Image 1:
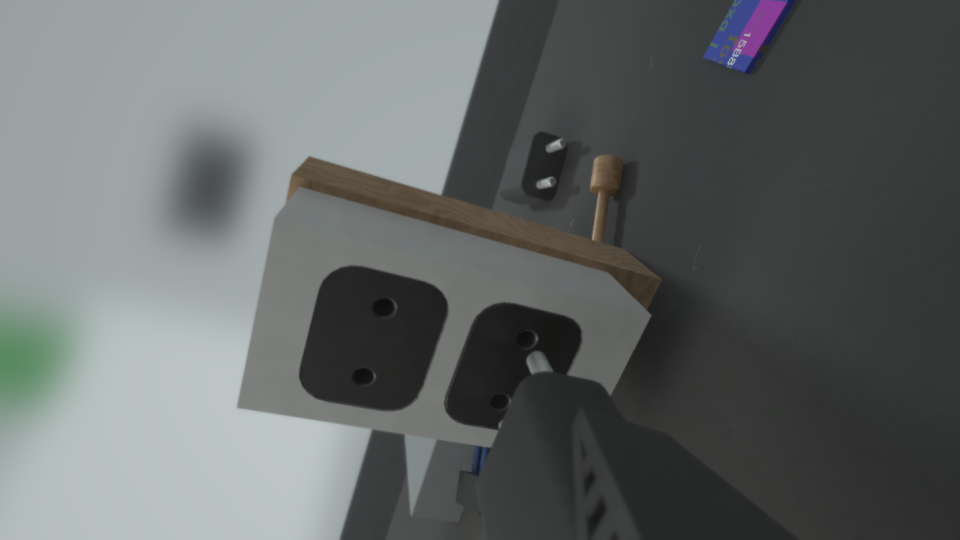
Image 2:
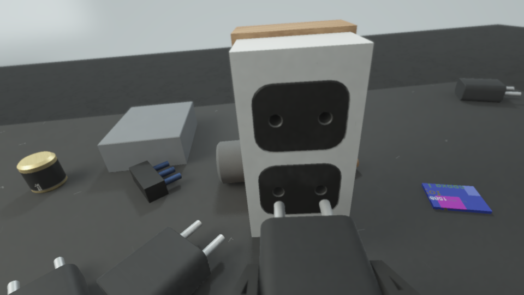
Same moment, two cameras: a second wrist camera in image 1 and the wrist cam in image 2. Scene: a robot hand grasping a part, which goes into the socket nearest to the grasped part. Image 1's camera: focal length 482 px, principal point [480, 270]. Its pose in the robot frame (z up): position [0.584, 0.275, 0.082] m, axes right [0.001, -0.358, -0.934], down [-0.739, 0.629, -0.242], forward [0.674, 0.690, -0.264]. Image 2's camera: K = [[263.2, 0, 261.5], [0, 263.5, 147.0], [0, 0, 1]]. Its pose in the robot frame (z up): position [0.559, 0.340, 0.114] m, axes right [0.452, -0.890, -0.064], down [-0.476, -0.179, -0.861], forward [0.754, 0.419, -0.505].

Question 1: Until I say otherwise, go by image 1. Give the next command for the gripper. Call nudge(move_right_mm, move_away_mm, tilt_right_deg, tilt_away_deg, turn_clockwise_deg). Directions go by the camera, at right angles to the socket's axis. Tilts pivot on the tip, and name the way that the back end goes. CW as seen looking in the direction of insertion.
nudge(0.0, 0.0, 0, 0, 0)
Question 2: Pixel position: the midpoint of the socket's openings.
[513, 372]
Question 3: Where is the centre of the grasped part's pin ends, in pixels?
[521, 391]
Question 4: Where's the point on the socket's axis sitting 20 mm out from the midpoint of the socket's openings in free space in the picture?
[533, 426]
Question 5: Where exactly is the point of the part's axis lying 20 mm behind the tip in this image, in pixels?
[544, 454]
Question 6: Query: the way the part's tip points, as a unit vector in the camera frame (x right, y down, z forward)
[-0.16, -0.39, 0.91]
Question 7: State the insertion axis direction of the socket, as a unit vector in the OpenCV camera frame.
[-0.16, -0.39, 0.91]
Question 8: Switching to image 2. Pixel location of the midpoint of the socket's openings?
[299, 191]
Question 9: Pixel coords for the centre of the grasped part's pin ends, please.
[301, 203]
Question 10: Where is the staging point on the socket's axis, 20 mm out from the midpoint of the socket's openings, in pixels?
[305, 224]
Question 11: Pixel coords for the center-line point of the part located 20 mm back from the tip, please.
[307, 242]
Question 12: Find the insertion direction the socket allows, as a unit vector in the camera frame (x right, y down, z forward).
[0.01, -0.51, 0.86]
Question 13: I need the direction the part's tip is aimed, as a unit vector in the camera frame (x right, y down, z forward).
[0.02, -0.51, 0.86]
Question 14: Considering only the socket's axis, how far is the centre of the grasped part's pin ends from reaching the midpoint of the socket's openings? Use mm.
8.0 mm
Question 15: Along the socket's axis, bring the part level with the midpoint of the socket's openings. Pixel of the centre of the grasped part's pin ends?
[299, 191]
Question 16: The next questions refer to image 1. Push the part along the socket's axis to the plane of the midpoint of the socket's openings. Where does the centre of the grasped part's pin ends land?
[513, 372]
